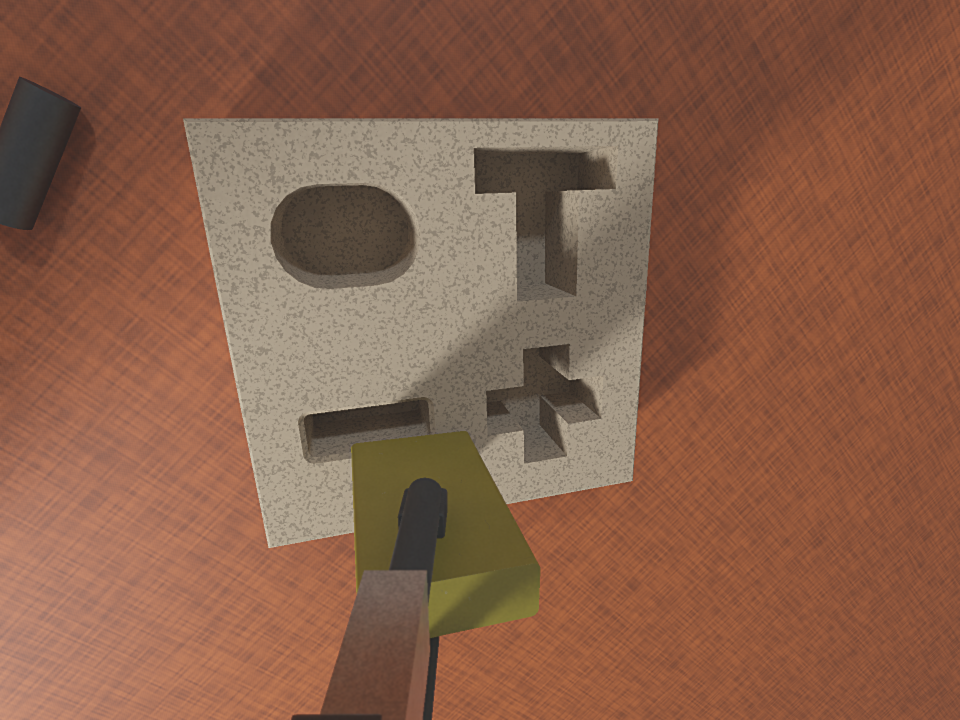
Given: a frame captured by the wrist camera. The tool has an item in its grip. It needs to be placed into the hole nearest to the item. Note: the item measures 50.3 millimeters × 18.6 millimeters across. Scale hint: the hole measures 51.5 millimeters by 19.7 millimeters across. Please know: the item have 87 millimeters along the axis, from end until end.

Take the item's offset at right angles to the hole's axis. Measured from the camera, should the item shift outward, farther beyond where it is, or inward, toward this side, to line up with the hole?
Inward

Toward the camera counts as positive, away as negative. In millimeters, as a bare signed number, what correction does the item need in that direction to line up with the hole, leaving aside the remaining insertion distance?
15.2

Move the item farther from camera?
No

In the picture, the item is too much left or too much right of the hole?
Too much right

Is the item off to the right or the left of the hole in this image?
The right

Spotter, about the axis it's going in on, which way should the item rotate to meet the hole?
Counterclockwise

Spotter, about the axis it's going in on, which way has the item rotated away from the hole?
Clockwise

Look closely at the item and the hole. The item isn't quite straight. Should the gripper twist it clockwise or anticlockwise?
anticlockwise
